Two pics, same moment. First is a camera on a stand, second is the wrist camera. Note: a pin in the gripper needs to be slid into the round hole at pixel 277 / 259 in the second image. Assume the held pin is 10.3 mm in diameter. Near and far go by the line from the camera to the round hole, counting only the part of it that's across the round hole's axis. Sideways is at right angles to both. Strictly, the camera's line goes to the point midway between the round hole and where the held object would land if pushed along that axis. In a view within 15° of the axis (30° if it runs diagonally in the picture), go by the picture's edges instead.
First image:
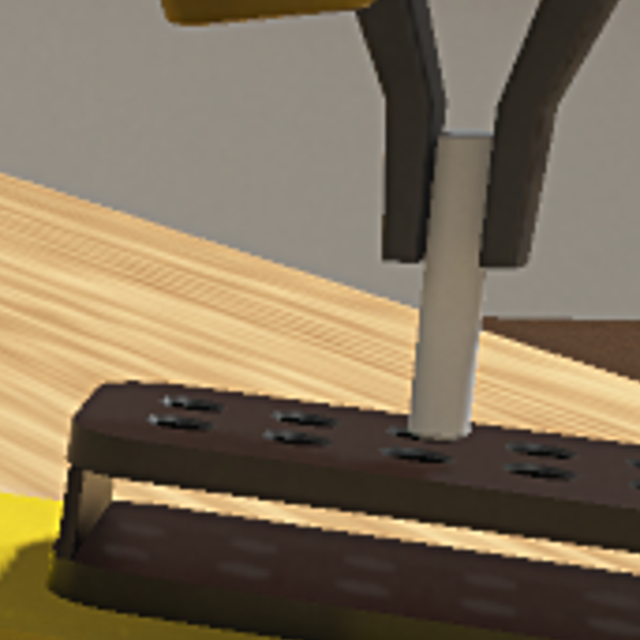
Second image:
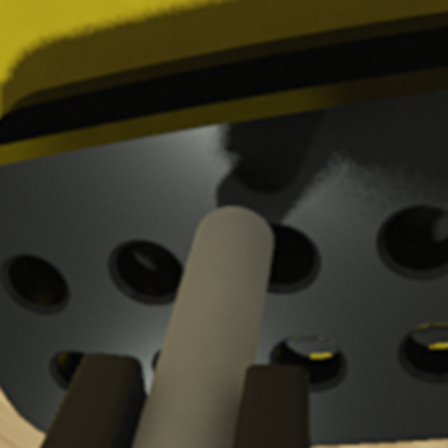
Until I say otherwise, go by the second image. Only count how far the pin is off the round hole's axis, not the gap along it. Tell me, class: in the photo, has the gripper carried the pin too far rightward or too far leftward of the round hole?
It has carried it too far leftward.

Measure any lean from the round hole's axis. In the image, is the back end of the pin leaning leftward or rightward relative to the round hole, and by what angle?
Rightward, 4°

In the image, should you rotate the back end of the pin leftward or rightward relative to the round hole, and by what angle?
Leftward, 4°

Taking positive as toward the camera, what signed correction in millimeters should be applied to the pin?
-6.0 mm

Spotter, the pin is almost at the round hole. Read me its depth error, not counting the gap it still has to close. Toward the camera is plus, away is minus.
+6.0 mm
